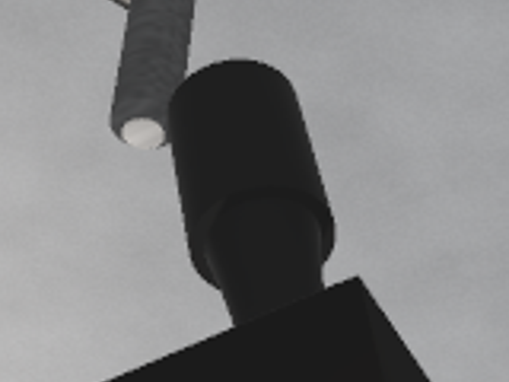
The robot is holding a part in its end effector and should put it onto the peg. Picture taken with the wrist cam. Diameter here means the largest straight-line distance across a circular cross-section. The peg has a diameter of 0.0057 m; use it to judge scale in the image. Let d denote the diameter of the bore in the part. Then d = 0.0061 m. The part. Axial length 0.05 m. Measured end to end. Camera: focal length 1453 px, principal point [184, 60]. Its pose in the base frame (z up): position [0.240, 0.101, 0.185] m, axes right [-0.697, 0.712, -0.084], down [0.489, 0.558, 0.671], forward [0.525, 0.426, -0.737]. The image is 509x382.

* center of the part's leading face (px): [232, 111]
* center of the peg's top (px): [143, 133]
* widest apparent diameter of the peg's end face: 43 px
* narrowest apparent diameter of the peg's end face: 30 px
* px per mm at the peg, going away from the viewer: 8.9
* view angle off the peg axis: 46°
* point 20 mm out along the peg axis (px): [112, 339]
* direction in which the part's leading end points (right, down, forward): [-0.12, -0.58, 0.81]
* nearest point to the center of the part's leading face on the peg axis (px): [141, 145]
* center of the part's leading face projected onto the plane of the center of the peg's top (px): [233, 99]
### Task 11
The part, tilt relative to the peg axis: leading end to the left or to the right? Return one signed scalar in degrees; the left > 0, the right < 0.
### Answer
+11
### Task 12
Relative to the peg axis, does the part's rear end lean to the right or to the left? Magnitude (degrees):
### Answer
right, 11°
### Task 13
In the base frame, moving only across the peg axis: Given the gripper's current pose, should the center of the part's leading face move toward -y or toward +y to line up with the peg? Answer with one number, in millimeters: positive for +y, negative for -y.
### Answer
-2.0
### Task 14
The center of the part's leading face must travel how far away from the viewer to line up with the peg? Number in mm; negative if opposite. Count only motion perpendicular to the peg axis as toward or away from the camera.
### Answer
+4.9
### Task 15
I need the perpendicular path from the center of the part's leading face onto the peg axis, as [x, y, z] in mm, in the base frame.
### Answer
[8.0, -2.0, 0.0]
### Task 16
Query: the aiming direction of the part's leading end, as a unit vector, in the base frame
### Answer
[0.22, -0.06, -0.97]
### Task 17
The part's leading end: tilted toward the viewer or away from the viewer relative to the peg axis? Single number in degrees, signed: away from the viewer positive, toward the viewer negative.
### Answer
+8
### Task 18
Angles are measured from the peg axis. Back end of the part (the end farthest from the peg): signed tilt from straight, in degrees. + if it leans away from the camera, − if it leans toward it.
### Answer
-8°
